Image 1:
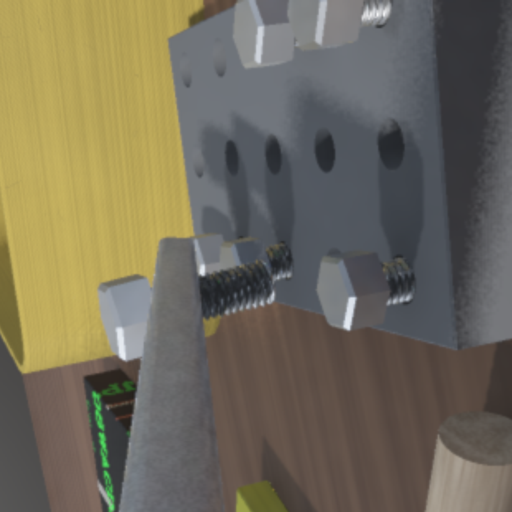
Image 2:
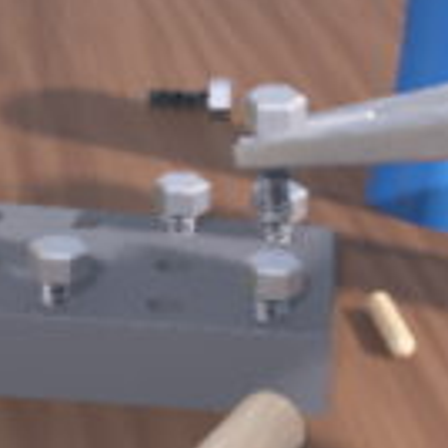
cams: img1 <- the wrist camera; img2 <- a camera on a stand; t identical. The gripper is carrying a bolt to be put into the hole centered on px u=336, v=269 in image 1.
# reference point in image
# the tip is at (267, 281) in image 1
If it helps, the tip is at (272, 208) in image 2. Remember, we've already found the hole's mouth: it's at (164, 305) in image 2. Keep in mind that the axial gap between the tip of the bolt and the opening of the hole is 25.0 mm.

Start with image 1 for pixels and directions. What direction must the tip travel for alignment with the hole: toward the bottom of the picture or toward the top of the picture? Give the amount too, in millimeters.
down, 0.3 mm

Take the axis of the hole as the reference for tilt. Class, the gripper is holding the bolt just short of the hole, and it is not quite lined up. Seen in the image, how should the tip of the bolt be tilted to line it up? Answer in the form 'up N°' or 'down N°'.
down 4°

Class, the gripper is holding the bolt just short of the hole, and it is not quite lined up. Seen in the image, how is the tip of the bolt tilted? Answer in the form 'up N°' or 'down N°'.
up 4°

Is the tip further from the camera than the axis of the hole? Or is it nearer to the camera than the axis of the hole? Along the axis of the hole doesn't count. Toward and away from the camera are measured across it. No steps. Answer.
nearer

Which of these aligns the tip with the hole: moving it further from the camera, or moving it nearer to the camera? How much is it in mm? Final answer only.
further, 24.8 mm

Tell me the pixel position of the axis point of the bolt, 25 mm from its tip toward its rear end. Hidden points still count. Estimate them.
(128, 317)

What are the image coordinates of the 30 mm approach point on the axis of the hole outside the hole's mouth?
(197, 296)

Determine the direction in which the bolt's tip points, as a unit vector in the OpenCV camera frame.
[0.95, -0.26, 0.18]

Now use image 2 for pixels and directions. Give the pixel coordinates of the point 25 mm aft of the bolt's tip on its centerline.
(274, 109)

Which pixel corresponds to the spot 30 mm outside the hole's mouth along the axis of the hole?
(168, 187)

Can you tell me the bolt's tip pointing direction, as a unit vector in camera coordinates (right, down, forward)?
[-0.04, 0.85, 0.52]

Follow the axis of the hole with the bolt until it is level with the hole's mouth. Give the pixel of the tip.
(266, 305)

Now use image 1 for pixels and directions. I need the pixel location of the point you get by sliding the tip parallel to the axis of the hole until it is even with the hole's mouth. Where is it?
(397, 256)

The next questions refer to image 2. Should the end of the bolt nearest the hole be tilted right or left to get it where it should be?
left

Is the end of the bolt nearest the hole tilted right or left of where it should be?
right
